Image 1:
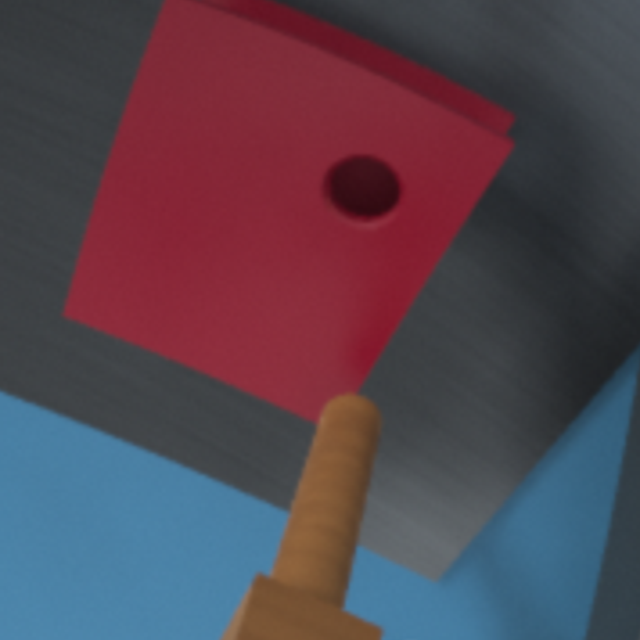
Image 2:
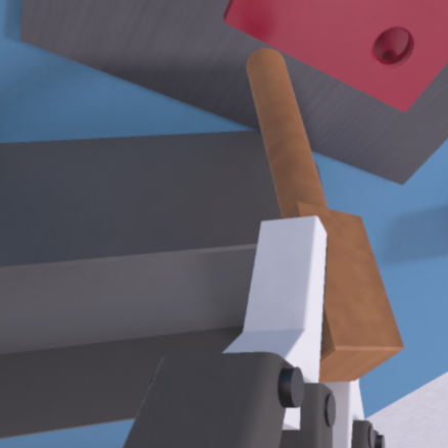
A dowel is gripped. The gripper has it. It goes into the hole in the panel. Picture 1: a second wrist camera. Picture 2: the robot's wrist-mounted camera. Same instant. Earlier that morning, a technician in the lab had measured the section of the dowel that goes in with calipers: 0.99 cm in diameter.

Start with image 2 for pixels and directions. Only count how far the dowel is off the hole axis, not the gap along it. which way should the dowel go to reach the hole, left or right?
right

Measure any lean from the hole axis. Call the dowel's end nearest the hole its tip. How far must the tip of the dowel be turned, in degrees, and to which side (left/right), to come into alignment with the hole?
3.0 degrees, right

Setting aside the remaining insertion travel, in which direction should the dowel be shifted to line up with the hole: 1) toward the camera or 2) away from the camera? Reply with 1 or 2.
2

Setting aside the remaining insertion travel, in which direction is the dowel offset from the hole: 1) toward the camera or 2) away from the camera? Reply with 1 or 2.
1

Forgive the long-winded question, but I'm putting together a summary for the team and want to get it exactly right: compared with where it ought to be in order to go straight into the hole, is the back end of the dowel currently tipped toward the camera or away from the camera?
Away
